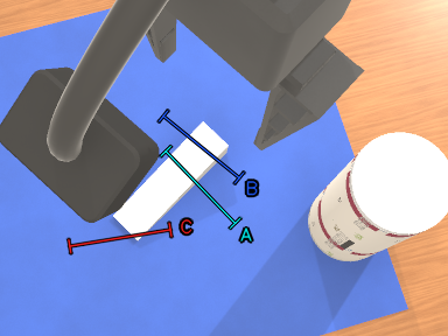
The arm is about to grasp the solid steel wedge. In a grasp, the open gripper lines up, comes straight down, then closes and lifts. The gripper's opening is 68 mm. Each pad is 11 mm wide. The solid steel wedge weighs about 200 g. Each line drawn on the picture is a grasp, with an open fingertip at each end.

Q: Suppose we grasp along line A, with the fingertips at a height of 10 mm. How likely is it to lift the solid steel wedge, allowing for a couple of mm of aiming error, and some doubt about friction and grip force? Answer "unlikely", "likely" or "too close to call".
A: likely
